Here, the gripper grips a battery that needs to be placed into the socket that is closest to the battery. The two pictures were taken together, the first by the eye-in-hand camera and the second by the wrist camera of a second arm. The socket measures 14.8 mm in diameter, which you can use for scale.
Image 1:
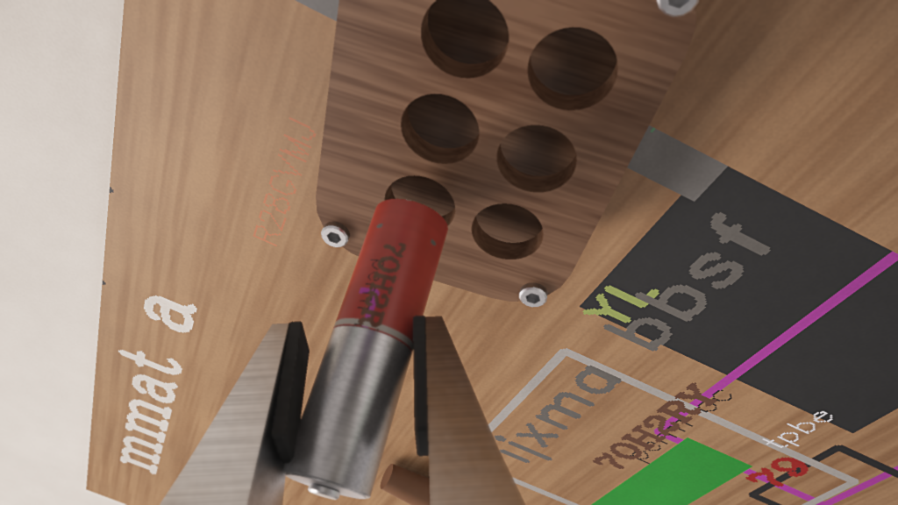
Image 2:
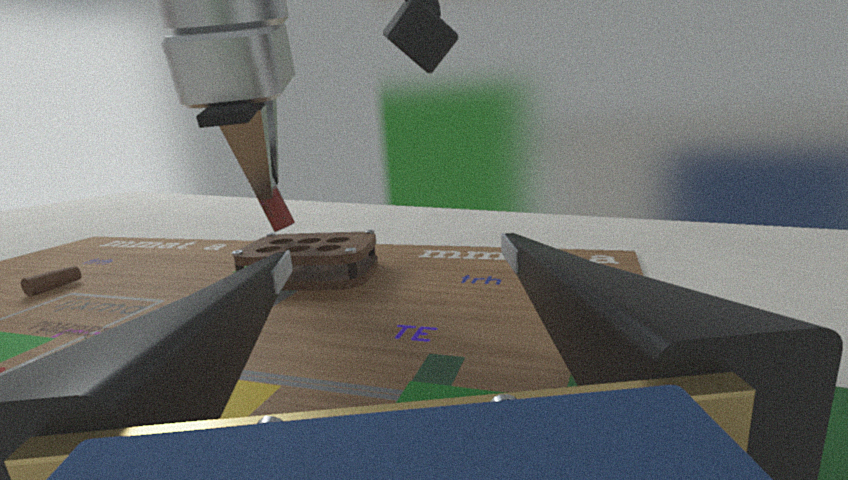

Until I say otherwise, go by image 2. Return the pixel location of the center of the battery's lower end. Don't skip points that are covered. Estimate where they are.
x=285, y=227
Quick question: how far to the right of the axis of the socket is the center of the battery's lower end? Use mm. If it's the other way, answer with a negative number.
3
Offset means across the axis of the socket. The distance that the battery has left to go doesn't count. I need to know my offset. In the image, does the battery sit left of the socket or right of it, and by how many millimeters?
Right of it, 3 mm
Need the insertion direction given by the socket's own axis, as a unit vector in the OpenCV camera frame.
[0.06, 0.97, 0.25]
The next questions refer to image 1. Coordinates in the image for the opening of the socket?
x=419, y=205
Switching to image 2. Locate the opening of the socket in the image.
x=281, y=241
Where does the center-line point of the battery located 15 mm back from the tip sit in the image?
x=274, y=206
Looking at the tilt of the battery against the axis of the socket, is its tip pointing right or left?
right
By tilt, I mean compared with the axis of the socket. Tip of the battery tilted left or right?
Right
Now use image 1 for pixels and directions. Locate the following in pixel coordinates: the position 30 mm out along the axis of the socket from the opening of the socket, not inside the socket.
x=381, y=311
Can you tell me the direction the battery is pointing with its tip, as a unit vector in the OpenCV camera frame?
[0.24, -0.86, 0.45]
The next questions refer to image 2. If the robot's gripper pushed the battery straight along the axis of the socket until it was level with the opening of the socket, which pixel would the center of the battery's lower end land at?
x=286, y=241
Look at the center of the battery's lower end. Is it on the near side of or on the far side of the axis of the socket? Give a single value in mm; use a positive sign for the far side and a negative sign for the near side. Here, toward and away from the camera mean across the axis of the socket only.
-1
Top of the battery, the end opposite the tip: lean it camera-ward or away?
Camera-ward
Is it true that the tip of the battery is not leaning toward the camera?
No
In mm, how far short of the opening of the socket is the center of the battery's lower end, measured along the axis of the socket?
9 mm
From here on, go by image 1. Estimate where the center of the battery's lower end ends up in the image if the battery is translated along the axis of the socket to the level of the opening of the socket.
x=422, y=192
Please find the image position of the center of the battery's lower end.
x=412, y=218
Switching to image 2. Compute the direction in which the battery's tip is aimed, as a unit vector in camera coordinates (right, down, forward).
[0.40, 0.89, 0.19]
